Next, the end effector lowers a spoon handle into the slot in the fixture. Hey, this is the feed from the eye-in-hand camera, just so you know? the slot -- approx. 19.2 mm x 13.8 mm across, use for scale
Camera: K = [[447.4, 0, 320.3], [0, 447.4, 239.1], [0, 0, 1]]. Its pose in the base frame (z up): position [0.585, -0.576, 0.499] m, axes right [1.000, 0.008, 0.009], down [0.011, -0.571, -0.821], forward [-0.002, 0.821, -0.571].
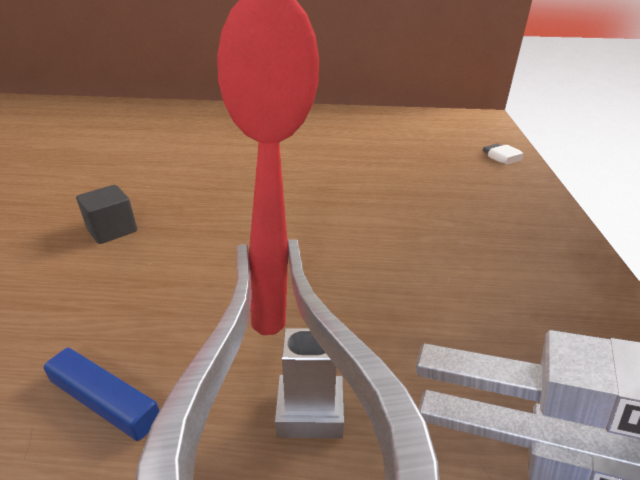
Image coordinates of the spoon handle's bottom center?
x=268, y=330

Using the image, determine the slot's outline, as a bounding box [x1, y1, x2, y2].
[287, 330, 332, 355]

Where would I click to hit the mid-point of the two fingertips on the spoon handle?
x=268, y=248

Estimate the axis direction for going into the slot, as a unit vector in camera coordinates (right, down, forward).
[-0.01, 0.82, 0.57]

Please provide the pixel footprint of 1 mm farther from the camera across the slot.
1.8

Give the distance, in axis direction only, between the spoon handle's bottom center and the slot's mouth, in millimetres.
11.5 mm

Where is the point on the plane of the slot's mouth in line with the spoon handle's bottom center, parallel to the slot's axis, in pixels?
x=270, y=349

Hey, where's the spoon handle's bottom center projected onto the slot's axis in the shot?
x=309, y=323

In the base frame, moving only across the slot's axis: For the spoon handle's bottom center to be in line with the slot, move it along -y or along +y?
+y

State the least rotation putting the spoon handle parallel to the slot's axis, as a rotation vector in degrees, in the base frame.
[0, -3, 0]

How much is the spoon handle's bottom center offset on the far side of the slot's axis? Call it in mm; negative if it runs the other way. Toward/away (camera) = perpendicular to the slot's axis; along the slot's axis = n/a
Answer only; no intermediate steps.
-2.5

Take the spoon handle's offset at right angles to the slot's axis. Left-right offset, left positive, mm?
16.9 mm

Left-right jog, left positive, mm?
-16.9 mm

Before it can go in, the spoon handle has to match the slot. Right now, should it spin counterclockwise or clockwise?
clockwise

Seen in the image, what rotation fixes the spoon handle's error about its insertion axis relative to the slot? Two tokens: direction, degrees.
clockwise 9

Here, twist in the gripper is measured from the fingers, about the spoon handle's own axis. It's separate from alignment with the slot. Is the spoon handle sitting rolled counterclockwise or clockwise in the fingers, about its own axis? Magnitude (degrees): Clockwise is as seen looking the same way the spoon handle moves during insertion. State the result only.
0°

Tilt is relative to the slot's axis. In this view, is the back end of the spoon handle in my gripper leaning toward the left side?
No

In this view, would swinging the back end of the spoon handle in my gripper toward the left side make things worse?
No
